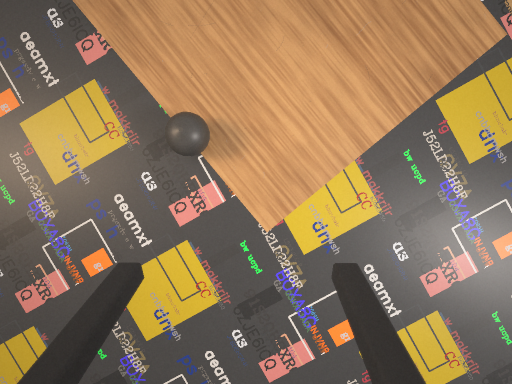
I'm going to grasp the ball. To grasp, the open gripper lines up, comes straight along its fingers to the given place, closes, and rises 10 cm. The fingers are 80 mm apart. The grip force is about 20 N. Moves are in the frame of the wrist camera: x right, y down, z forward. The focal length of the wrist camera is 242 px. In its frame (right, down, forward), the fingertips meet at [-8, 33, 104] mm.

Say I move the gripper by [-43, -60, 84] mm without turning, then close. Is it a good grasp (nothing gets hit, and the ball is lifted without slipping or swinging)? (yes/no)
no
